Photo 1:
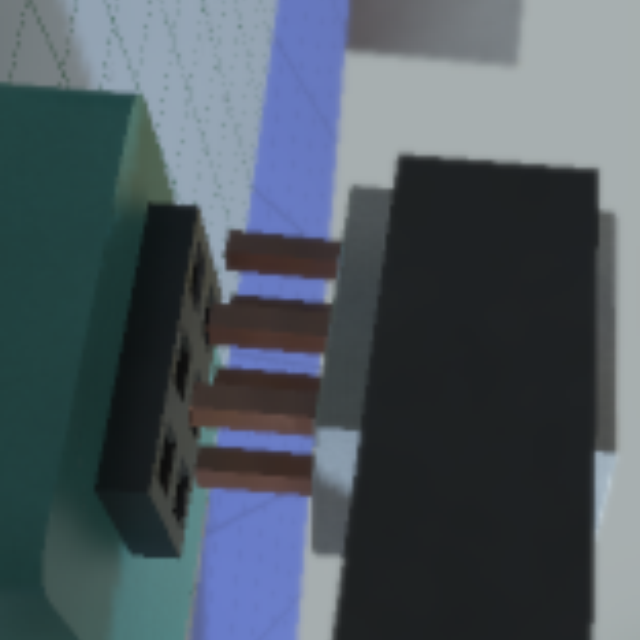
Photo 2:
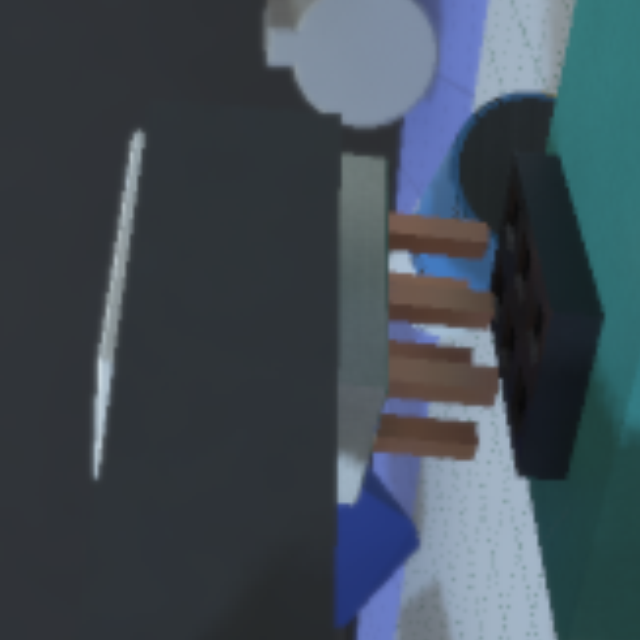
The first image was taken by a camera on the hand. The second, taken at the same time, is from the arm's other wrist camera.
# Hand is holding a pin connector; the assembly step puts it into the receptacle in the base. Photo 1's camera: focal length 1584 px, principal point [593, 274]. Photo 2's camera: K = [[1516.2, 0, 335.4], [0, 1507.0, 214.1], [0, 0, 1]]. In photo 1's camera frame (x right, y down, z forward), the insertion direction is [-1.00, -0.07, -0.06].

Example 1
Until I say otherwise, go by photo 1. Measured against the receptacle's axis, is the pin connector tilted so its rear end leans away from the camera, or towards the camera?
away
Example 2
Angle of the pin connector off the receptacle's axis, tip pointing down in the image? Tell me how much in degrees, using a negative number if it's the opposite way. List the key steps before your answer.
Tip at [212, 355]
30 mm back along its center line: [581, 389]
If it were straight, that would be at [582, 381]
The difference has a component of 7.8 px down in the image
At about 12.18 px/mm, that's 7.8 / 12.18 = 0.6 mm
Its rear end leans asin(0.6 / 30) = 1° that way, so its tip points up in the image
Answer: -1
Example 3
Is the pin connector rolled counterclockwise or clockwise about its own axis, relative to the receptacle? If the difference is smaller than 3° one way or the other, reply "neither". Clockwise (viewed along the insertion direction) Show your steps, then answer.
Across its tip, its midline runs from [192, 448] to [230, 271]
Matched to the receptacle, that would run from [195, 463] to [229, 255]
So it's rolled about 15° clockwise
Answer: clockwise
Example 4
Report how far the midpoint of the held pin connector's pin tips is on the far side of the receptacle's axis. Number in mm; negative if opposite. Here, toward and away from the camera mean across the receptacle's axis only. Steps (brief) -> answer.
Photo 1: tip at [212, 355], receptacle at [189, 384]
Photo 2: tip at [480, 339], receptacle at [515, 306]
Let g be the gap along the axis, d the offset away from photo 1's camera, and s the offset downward in photo 1
s ≈ -2.5 mm
In photo 1 it looks 1.6 mm out along the axis: 0.98 g + 0.18 d = 1.6
In photo 2 it looks 3.1 mm across the axis (down is positive): -0.98 d + 0.21 s = 3.1
Solving: g = 2.3 mm, d = -3.7 mm
Answer: -3.7
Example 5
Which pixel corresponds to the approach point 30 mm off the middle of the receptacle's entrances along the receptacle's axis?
[551, 409]
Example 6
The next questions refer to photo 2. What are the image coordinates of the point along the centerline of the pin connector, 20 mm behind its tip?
[251, 316]
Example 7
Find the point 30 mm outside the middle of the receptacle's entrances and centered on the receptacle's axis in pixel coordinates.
[162, 282]
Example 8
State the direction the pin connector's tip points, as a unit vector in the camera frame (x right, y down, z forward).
[0.99, 0.11, 0.09]
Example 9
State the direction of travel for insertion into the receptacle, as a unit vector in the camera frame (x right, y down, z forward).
[1.00, 0.07, 0.06]
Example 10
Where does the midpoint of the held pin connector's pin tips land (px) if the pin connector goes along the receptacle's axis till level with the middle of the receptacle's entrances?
[506, 341]
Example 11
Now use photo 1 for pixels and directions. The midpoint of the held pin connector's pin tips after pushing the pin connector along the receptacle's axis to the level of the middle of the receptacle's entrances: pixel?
[184, 353]
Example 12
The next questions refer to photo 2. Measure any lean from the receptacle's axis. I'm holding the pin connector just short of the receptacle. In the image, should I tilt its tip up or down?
Up
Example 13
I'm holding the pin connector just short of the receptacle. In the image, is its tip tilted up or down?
Down
